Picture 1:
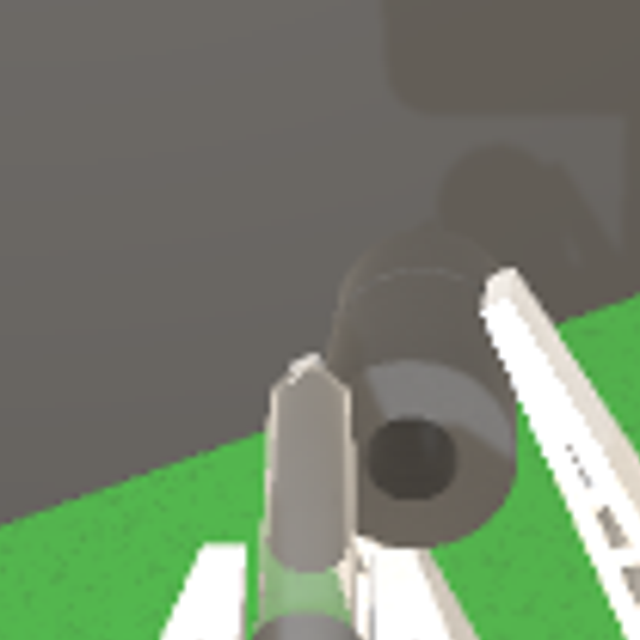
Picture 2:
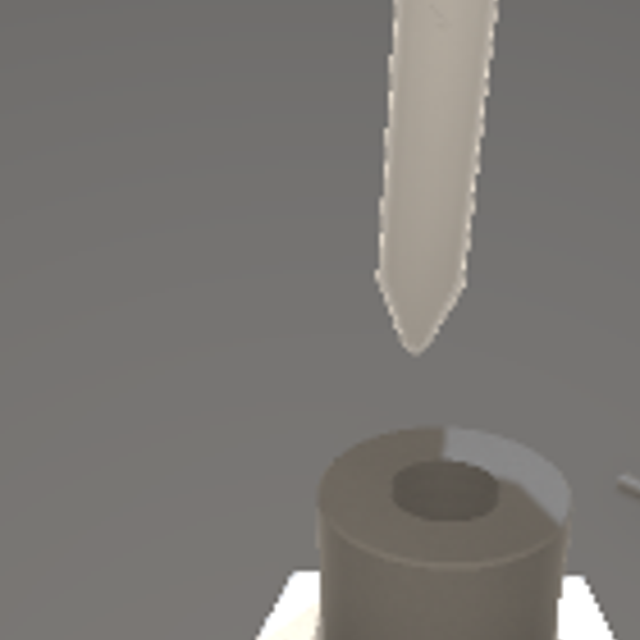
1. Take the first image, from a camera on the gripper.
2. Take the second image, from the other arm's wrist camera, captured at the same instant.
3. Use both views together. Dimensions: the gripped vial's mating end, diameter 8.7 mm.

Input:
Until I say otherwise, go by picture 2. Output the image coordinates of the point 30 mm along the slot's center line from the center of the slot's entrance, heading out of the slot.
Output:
(460, 179)

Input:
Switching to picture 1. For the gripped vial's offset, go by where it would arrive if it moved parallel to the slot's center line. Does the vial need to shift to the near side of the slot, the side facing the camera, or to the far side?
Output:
far

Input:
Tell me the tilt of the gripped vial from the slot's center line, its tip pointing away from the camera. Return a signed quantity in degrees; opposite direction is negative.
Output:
-2

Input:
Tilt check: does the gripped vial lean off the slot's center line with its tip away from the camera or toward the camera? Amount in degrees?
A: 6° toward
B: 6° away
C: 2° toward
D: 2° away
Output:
C

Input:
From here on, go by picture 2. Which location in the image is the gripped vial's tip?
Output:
(414, 348)

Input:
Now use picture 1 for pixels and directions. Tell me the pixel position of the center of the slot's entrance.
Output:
(411, 459)

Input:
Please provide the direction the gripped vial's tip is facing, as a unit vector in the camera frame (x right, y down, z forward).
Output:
[-0.02, -0.59, 0.81]

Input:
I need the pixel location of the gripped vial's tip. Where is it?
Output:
(311, 372)

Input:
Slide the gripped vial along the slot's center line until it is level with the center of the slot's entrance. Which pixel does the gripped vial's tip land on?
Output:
(316, 349)

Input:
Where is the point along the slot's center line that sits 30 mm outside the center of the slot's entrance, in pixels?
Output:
(398, 590)

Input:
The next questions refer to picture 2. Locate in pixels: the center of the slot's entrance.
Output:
(445, 489)

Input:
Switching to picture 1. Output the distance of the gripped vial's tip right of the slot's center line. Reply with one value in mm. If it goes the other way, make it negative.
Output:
-13

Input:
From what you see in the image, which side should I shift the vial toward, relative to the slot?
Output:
The right

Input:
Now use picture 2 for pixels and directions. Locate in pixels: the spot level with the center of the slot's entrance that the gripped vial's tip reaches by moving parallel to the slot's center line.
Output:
(413, 402)

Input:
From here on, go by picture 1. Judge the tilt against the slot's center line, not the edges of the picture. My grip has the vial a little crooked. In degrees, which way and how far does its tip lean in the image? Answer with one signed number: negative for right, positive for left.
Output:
5°

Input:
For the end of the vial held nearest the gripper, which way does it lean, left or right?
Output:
right

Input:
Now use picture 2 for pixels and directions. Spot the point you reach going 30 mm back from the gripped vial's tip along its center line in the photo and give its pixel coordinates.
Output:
(441, 48)

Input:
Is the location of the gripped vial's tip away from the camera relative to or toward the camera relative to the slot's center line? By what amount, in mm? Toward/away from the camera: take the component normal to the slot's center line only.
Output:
Away, 17 mm

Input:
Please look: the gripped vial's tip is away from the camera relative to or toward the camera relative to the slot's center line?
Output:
Away

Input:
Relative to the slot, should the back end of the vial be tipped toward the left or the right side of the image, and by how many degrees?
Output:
Toward the left side, 3 degrees

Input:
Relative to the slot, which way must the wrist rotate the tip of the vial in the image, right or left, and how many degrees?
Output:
Right, 3 degrees

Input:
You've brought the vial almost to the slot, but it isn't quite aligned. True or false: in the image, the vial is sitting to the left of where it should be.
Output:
True
